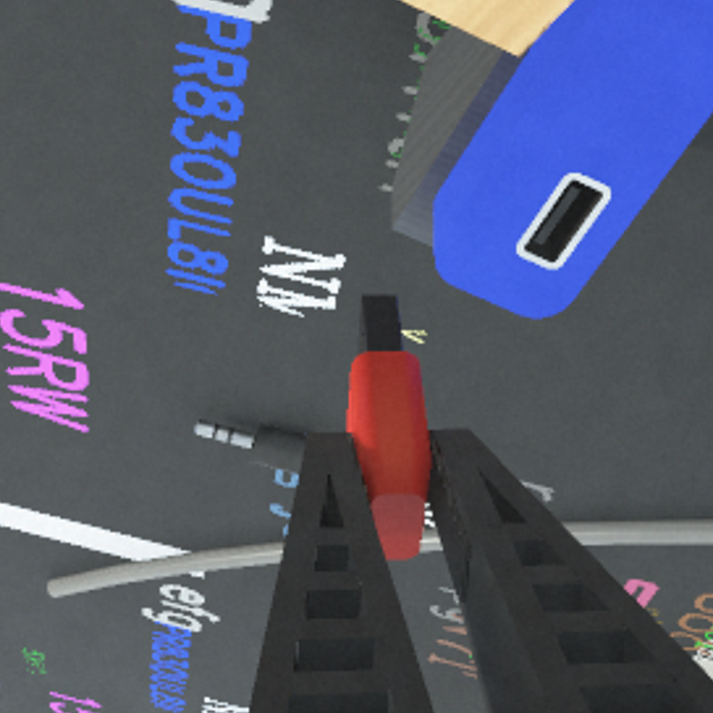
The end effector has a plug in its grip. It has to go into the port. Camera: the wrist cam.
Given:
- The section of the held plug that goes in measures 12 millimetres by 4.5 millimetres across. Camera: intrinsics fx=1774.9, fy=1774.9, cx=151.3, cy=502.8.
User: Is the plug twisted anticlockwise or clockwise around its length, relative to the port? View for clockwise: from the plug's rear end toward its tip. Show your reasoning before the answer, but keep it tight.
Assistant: Across its tip, its midline runs from (358, 330) to (394, 330)
Matched to the port, that would run from (360, 325) to (391, 336)
So it's rolled about 25° anticlockwise
Final answer: Anticlockwise
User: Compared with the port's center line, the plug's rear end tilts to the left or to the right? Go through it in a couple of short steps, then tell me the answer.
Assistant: Tip at (376, 330)
30 mm back along its center line: (392, 497)
If it were straight, that would be at (374, 482)
The difference has a component of 16.6 px to the right
At about 8.76 px/mm, that's 16.6 / 8.76 = 1.9 mm
Its rear end leans asin(1.9 / 30) = 4° that way, so its tip points to the left
Final answer: Right
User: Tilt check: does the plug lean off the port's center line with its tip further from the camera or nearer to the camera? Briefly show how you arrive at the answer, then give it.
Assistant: Tip at (376, 330)
30 mm back along its center line: (392, 497)
If it were straight, that would be at (374, 482)
The difference has a component of 16.9 px further from the camera
At about 6.64 px/mm, that's 16.9 / 6.64 = 2.5 mm
Its rear end leans asin(2.5 / 30) = 5° that way, so its tip points nearer to the camera
Final answer: Nearer
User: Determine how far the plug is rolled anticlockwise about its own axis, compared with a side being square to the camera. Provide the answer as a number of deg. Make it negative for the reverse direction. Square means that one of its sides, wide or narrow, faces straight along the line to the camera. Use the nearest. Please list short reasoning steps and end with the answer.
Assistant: Across its tip, its midline runs from (358, 330) to (394, 330)
Square to the camera, that would run from (358, 332) to (394, 328)
So it's rolled about 8° clockwise
Final answer: -8
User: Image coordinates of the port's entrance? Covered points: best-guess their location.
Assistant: (563, 221)
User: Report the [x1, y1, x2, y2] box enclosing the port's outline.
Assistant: [521, 177, 605, 264]
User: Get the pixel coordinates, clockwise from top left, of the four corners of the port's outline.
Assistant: (572, 177), (605, 193), (554, 264), (521, 249)
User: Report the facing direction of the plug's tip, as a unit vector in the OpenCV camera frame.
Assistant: [0.03, -0.71, 0.70]
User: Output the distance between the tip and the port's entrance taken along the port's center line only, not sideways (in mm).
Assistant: 24.2
